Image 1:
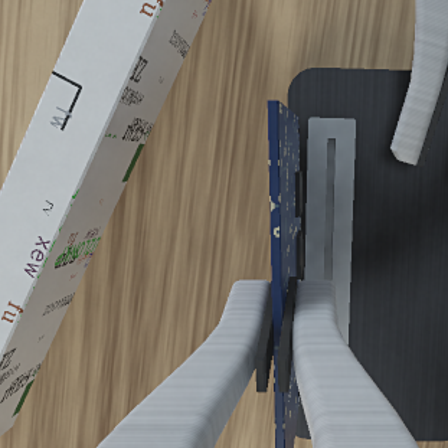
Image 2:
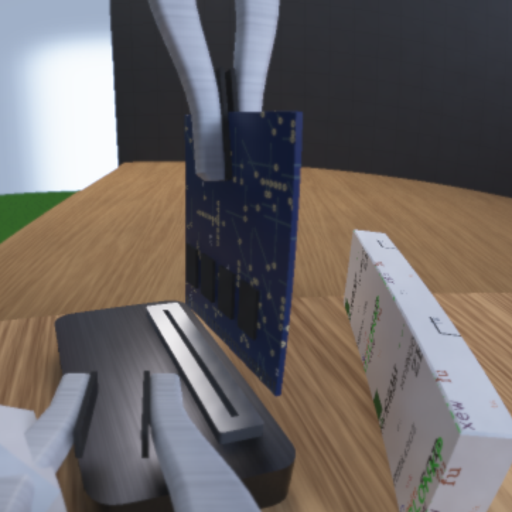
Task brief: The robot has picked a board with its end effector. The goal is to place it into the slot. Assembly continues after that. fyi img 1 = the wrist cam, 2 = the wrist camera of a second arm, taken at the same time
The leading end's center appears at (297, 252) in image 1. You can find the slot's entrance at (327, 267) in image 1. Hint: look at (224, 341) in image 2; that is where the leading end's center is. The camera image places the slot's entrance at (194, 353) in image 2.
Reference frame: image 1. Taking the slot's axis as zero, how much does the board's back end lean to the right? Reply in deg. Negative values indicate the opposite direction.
-1.3
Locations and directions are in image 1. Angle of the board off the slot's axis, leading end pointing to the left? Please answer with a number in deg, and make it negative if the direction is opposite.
-1.3
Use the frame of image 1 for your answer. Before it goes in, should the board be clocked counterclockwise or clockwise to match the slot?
clockwise
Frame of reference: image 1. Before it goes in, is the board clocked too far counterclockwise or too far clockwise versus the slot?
counterclockwise
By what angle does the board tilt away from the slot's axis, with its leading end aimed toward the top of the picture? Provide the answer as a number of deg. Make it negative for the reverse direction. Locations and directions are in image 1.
3.0
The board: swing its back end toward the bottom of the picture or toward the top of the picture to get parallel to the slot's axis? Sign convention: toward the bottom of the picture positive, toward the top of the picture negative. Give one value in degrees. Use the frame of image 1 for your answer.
-3.0
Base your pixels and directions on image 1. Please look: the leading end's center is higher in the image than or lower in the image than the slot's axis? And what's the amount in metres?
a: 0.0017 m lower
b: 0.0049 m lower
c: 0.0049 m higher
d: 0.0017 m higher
c
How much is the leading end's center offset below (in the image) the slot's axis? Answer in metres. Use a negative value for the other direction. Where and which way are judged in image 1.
-0.0049
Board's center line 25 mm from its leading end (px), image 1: (292, 271)
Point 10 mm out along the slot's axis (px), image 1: (328, 273)
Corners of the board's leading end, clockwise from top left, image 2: (186, 305), (190, 304), (278, 393), (272, 394)
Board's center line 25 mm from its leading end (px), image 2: (228, 261)
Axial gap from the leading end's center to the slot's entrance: 0.0055 m
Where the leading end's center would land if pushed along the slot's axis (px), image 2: (223, 356)
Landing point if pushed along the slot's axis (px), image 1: (298, 249)
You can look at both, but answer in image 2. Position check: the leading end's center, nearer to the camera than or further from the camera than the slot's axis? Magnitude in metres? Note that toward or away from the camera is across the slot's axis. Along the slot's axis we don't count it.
Nearer, 0.0015 m
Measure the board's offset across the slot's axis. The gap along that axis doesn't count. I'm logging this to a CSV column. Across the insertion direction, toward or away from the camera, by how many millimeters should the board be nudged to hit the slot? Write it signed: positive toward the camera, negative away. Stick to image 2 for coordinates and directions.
-1.5
